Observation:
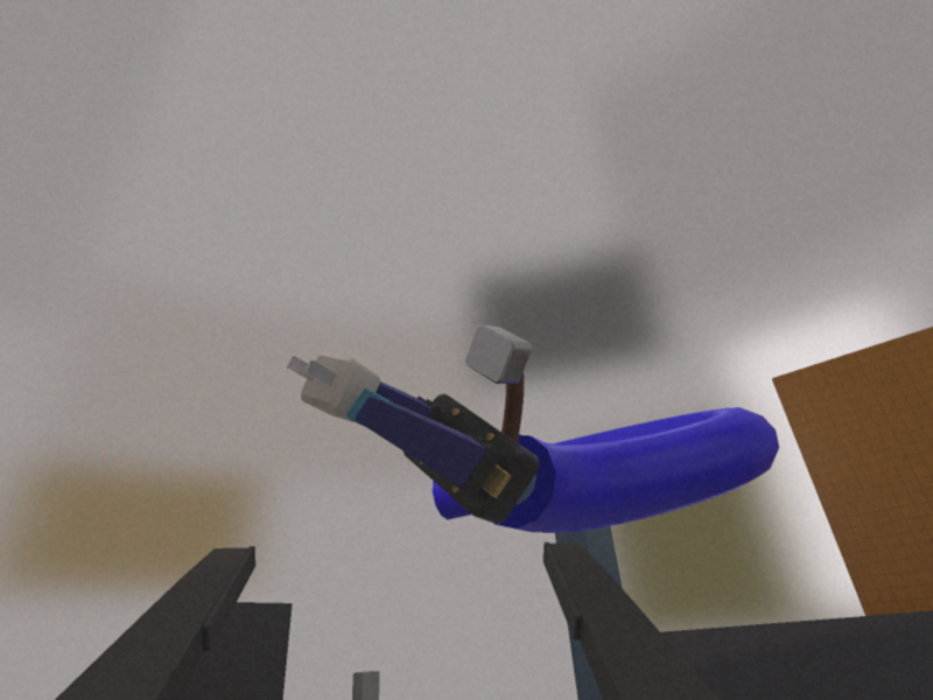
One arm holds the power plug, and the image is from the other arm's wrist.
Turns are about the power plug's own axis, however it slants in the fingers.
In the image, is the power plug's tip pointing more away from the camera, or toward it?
toward

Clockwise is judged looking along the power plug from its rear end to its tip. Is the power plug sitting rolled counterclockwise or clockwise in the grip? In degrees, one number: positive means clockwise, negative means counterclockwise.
+17.6

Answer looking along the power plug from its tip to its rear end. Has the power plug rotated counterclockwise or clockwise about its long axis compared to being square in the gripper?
counterclockwise

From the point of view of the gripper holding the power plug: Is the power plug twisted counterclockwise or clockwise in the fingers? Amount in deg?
clockwise, 17.6°
